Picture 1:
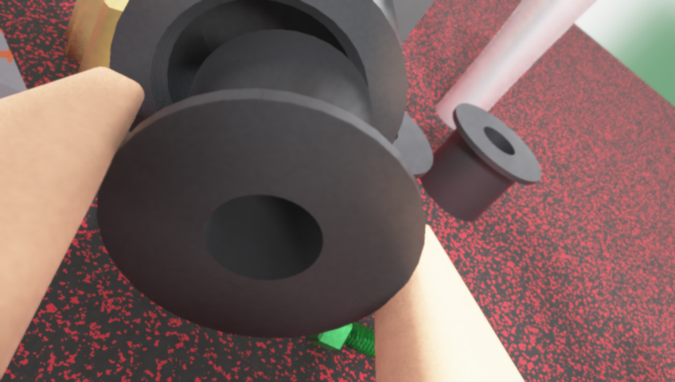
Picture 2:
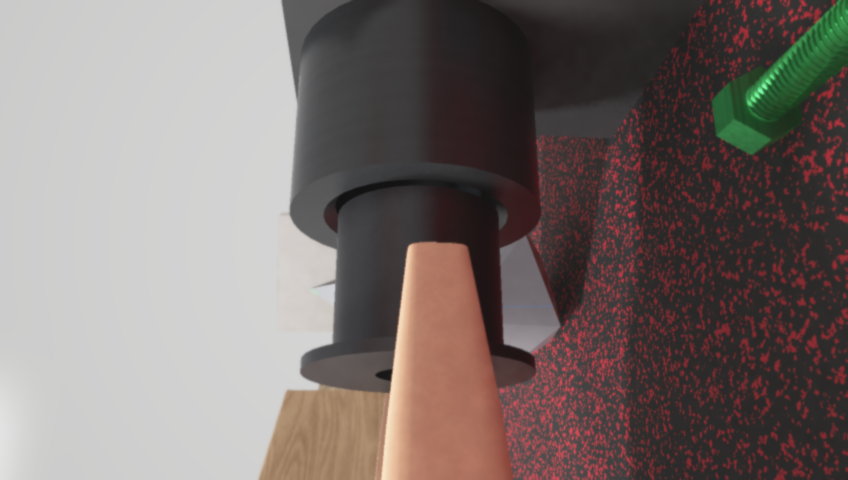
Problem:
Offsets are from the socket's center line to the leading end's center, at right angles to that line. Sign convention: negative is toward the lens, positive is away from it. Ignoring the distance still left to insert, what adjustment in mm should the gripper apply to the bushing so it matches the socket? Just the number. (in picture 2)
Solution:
3.9
